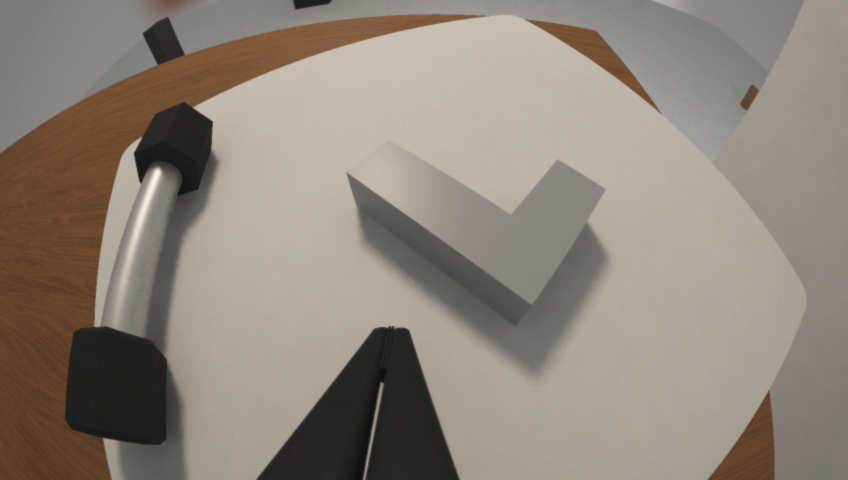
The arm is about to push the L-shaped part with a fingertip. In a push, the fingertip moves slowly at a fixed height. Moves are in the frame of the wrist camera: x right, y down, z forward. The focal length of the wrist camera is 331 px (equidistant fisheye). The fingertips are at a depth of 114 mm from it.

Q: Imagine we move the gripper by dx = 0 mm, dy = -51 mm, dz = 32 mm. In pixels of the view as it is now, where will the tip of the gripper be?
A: (397, 198)

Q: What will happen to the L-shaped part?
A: It slides, and turns clockwise by about 15° (seen from above).
